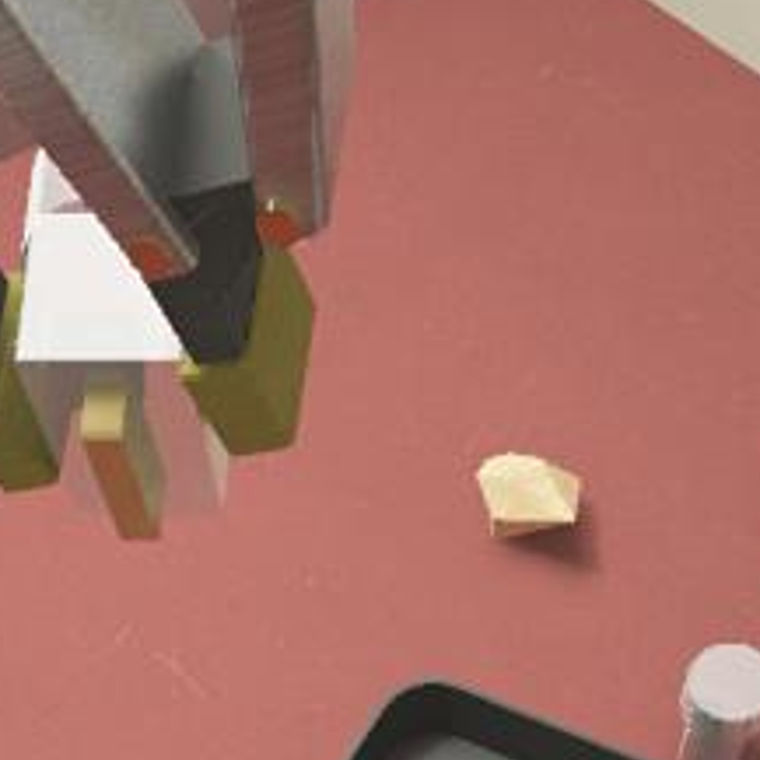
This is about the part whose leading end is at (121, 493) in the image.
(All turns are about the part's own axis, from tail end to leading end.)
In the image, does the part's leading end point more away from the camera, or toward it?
toward
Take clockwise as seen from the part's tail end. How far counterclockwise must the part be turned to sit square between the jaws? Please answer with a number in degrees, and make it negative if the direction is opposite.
-18
